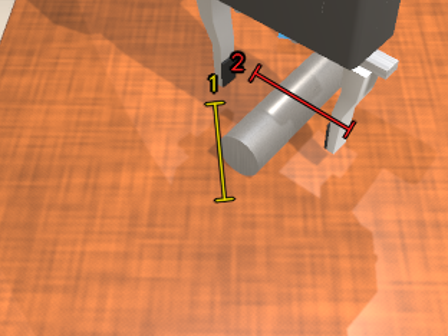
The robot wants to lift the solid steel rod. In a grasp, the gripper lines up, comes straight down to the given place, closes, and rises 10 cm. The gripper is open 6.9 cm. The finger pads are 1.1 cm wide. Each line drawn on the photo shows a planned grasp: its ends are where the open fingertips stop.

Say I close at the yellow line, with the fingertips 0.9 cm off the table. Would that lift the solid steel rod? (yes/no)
no
